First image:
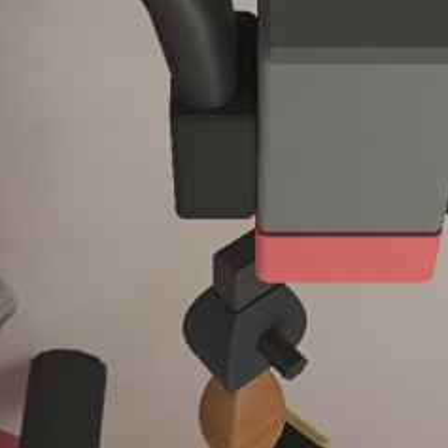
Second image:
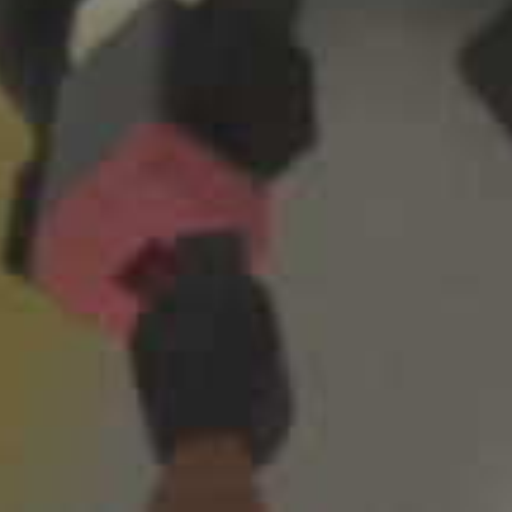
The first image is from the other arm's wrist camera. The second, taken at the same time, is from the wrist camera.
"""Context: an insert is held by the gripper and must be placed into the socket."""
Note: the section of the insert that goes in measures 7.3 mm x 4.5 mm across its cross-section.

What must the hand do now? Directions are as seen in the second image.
Roll the insert 38° counterclockwise, as seen from its tail end. Shift the insert 6.5 mm left and 9.1 mm away from the camera. Then slide it straight in.
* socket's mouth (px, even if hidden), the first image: (341, 222)
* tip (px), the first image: (247, 249)
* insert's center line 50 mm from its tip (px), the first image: (241, 440)
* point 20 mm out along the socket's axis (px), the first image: (331, 315)
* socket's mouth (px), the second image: (148, 270)
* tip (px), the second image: (212, 245)
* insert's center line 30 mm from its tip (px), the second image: (211, 476)
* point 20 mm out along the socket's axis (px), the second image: (139, 411)
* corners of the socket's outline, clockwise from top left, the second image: (108, 278), (154, 237), (189, 261), (142, 302)
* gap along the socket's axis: 6.2 mm
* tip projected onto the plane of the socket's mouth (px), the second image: (213, 205)
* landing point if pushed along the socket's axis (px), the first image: (247, 218)
